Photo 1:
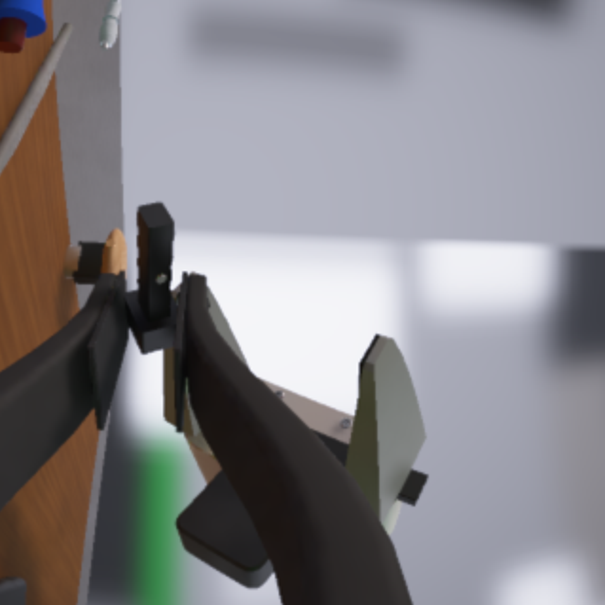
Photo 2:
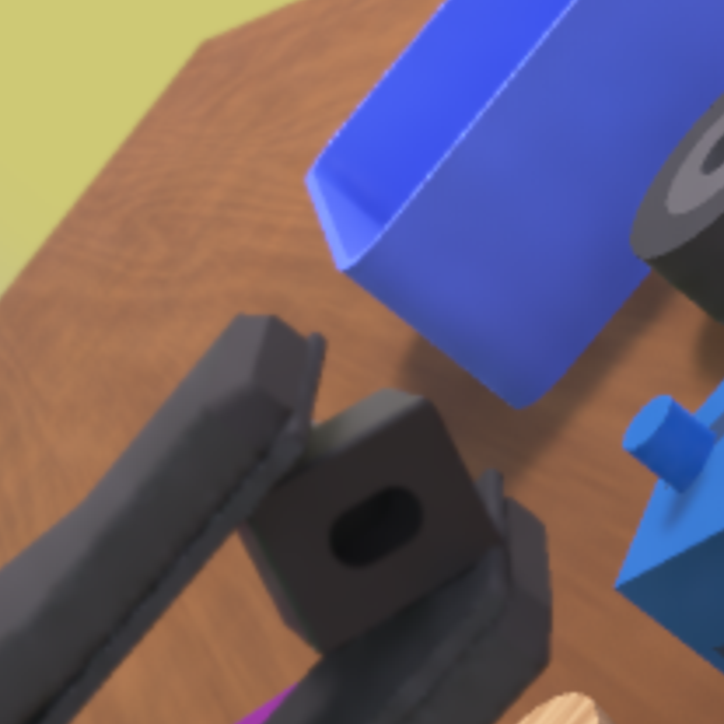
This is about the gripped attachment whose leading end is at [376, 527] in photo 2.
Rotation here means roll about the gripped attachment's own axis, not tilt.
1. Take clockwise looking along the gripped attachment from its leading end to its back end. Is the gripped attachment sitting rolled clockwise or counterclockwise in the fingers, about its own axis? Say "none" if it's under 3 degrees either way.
clockwise
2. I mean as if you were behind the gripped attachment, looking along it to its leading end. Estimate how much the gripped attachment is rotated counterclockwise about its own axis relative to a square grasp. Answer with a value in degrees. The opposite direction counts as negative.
24
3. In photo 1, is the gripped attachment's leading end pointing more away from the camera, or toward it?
away
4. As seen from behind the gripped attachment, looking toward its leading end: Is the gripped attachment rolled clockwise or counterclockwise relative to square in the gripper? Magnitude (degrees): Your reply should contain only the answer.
24 degrees counterclockwise
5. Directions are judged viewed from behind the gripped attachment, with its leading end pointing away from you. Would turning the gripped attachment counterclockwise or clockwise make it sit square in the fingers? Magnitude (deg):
24 degrees clockwise
